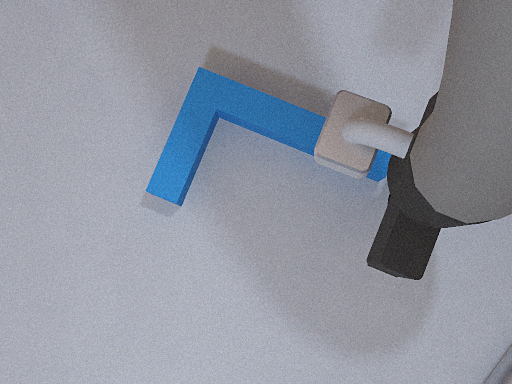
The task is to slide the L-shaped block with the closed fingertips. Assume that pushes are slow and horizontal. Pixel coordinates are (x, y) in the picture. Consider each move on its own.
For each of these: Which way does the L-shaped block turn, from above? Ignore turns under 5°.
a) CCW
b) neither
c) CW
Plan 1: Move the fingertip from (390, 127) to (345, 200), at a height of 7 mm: c
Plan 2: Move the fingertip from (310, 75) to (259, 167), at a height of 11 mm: c
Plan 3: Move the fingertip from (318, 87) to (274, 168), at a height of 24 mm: c
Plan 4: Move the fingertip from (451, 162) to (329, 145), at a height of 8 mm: b
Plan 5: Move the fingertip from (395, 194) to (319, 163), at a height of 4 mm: b
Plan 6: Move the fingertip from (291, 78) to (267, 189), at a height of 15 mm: c
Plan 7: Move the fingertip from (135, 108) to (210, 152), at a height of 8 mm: a
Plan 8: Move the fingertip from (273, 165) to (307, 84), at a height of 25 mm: a
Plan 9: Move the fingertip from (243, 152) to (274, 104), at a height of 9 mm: b
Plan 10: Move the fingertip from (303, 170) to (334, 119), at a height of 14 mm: a
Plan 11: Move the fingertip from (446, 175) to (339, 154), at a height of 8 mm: b
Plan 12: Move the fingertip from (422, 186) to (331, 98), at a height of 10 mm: a
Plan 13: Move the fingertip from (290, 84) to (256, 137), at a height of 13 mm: b
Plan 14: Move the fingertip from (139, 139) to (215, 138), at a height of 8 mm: b
